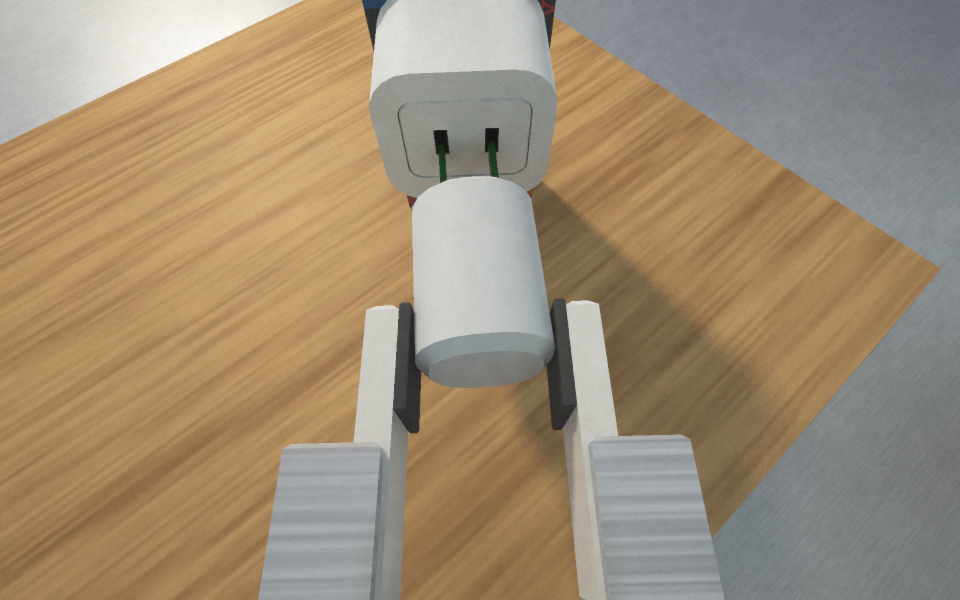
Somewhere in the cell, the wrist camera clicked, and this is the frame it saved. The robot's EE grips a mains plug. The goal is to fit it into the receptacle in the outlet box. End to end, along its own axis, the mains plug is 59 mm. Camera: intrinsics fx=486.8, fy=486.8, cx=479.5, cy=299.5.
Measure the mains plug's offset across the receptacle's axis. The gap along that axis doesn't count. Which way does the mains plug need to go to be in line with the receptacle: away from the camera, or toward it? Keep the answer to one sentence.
It needs to go toward the camera.
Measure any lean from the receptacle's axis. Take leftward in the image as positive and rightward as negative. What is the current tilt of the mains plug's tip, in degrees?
2°
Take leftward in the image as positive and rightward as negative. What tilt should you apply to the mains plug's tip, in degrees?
-2°
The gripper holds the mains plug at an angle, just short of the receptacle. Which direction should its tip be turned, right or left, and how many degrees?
Right, 2 degrees
